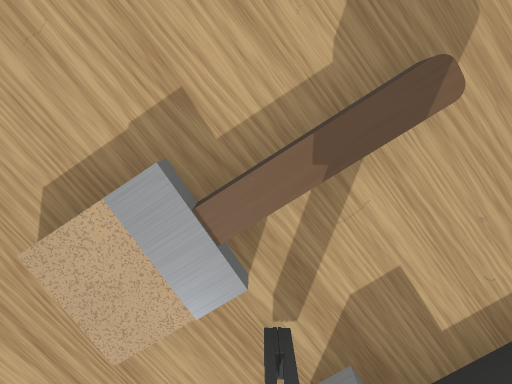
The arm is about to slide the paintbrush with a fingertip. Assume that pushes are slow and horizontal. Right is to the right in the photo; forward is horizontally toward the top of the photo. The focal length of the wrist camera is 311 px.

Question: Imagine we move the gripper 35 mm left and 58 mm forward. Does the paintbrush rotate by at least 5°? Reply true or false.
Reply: false
